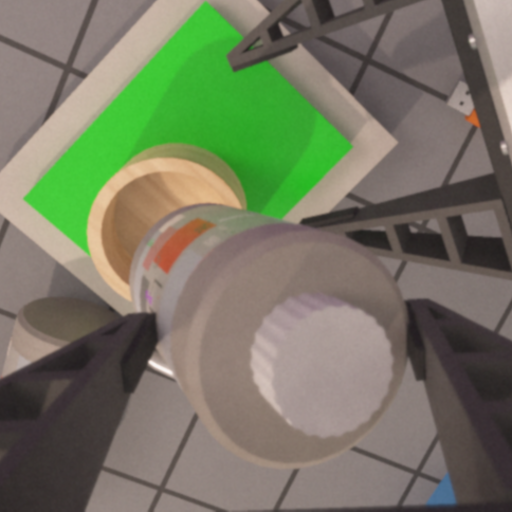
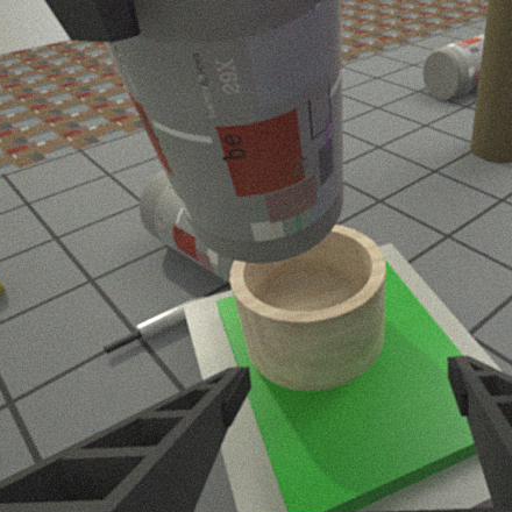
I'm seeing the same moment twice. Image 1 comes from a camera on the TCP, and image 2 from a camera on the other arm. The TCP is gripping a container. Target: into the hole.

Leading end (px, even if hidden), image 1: (204, 277)
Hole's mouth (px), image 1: (167, 236)
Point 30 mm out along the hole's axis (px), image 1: (157, 261)
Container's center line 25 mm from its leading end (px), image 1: (225, 292)
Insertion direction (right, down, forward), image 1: [-0.06, -0.22, 0.97]
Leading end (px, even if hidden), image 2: (266, 201)
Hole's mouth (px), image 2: (308, 266)
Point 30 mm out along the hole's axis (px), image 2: (300, 198)
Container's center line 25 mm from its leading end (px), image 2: (252, 141)
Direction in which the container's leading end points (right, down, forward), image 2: [-0.01, 0.50, 0.86]
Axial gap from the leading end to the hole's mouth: 37.1 mm
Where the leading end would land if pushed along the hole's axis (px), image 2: (281, 290)
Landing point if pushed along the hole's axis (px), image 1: (210, 243)
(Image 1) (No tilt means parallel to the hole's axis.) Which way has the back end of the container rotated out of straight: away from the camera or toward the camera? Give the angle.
Toward the camera, 14°
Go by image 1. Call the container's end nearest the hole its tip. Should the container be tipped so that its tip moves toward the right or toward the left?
Its tip should move toward the right.
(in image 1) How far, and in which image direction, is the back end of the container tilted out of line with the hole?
14° to the right
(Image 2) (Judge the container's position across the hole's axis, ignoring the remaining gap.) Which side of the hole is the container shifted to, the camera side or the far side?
The camera side, 11.7 mm.
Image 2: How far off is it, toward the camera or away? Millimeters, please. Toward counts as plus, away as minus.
+11.7 mm
